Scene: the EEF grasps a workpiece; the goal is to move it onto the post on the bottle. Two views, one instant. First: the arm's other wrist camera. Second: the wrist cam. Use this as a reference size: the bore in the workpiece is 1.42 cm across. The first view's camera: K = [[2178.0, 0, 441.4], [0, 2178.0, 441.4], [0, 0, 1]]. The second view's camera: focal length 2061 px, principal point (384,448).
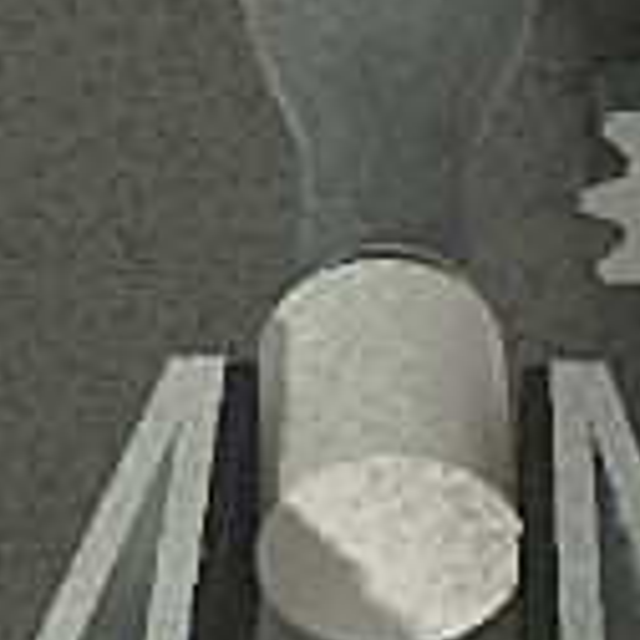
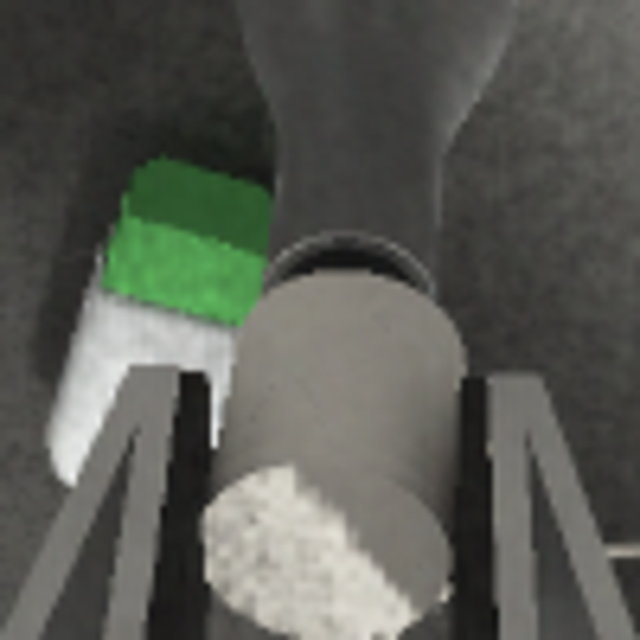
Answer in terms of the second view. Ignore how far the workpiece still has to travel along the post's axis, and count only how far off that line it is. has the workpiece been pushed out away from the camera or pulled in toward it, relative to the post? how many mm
pushed out away from the camera, 1.0 mm

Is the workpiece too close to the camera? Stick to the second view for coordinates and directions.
No.

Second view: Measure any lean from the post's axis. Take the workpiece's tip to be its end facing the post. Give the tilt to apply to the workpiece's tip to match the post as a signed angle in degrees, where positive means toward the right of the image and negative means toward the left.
-2°
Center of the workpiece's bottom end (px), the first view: (381,355)
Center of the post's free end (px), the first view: (388,321)
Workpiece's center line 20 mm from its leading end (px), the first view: (390,549)
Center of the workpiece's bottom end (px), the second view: (350,359)
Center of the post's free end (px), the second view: (348,306)
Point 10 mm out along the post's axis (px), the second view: (340,391)
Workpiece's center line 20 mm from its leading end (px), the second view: (324,548)
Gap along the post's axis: 5.1 mm
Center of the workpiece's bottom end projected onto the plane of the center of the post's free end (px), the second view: (354,316)
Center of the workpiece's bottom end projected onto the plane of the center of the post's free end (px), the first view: (381,310)
